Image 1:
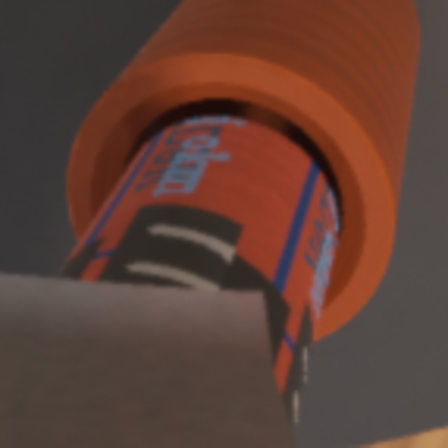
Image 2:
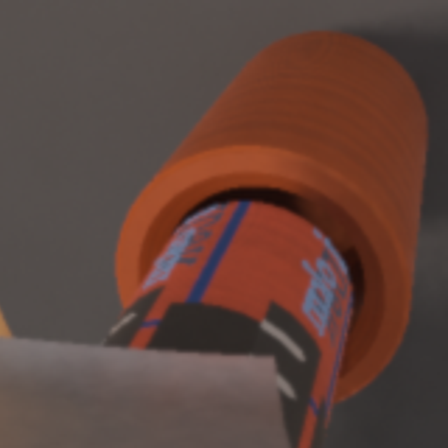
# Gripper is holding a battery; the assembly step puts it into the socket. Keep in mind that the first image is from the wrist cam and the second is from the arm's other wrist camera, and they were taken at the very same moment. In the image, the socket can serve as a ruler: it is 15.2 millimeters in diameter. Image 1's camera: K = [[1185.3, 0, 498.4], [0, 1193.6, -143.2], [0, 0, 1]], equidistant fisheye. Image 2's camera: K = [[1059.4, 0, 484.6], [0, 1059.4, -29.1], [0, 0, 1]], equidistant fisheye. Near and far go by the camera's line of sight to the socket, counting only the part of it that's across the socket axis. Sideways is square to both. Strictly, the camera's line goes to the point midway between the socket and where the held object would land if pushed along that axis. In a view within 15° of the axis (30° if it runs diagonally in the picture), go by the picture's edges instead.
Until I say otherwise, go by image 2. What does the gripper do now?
It's lined up and straight, so guide it straight in.
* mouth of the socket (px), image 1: (225, 215)
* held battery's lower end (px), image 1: (229, 216)
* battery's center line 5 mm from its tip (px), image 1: (213, 252)
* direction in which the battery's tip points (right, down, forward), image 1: [-0.02, -0.15, 0.99]
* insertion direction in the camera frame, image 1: [-0.02, -0.15, 0.99]
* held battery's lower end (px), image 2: (254, 290)
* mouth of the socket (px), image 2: (259, 290)
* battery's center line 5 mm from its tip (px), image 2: (241, 322)
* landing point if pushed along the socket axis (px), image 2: (255, 290)
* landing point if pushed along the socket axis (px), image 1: (229, 215)

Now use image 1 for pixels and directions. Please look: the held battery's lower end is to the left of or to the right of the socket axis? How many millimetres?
0.3 mm right
